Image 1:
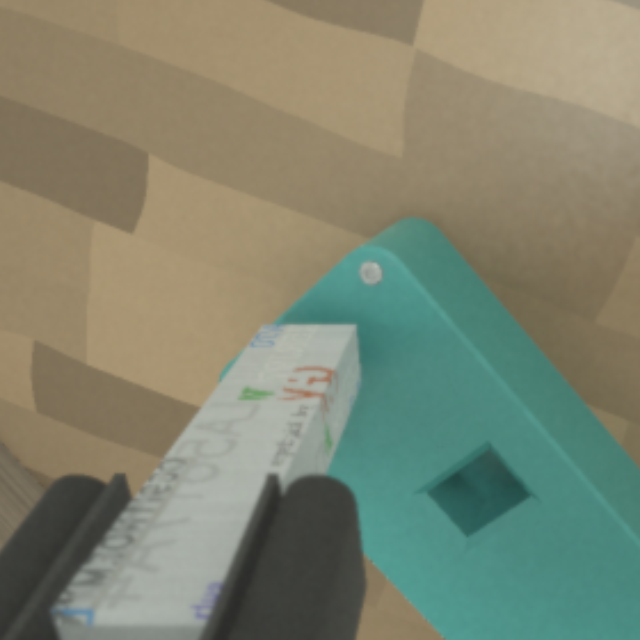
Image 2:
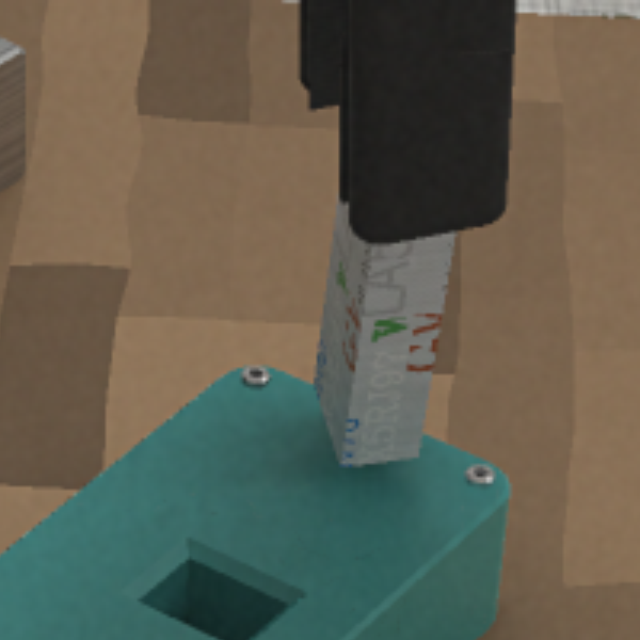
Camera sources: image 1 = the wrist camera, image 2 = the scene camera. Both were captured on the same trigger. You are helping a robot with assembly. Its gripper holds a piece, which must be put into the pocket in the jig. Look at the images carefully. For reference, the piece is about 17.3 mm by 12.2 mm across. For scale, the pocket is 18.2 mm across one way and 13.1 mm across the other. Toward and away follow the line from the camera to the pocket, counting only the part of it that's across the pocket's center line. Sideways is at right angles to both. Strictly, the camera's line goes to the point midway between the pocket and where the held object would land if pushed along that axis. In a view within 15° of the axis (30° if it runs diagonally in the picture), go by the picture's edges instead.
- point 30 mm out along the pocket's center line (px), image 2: (222, 429)
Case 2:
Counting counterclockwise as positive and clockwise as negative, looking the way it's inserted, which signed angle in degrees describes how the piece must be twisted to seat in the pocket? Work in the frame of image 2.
41.1°
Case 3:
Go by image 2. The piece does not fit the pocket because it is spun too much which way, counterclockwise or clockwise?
clockwise
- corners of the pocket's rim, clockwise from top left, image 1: (423, 497), (487, 452), (529, 500), (464, 542)
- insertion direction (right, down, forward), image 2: [-0.01, 0.75, 0.66]
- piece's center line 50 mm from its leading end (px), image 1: (238, 490)
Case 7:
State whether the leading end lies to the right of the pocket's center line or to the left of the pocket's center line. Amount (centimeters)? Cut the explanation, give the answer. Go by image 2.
right, 2.1 cm
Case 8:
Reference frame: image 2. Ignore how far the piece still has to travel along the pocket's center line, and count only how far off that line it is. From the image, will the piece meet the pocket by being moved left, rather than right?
Yes
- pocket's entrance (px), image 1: (475, 499)
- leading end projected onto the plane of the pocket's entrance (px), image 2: (363, 447)
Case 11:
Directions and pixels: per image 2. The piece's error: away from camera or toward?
Away from the camera.
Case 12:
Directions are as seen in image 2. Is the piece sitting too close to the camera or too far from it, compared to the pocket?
Too far
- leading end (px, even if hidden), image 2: (365, 424)
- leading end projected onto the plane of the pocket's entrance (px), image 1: (323, 344)
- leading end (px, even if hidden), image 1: (314, 352)
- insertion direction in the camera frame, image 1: [0.22, -0.40, 0.89]
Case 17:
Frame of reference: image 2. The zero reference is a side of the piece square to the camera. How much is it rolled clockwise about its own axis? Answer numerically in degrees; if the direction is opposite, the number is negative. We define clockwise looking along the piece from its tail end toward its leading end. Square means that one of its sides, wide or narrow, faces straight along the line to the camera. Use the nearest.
-20.6
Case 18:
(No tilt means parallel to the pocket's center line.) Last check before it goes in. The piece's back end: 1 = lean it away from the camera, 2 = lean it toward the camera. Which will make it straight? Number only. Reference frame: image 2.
1
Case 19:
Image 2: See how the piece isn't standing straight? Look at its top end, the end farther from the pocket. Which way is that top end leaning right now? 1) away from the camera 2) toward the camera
2
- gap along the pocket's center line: 0.4 cm
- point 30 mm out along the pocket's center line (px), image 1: (431, 586)
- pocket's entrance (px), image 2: (213, 592)
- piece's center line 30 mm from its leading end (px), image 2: (384, 290)
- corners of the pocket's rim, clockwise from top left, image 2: (137, 591), (189, 547), (290, 594), (238, 639)
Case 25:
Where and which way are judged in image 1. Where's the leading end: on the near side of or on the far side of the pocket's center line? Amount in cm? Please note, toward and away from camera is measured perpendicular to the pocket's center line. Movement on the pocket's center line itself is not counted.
near side, 0.7 cm
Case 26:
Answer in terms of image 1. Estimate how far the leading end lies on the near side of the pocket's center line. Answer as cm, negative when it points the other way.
0.7
